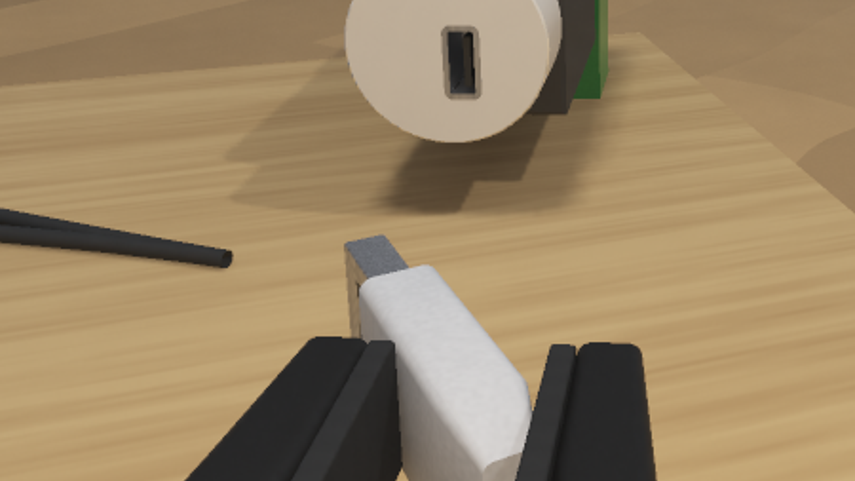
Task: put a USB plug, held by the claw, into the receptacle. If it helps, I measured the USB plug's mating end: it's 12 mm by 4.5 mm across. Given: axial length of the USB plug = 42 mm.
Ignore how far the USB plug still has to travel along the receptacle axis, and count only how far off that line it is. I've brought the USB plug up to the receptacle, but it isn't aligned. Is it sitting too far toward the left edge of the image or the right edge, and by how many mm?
The right edge, 8.3 mm
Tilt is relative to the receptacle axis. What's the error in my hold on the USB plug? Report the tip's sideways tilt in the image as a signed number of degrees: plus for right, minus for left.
-33°
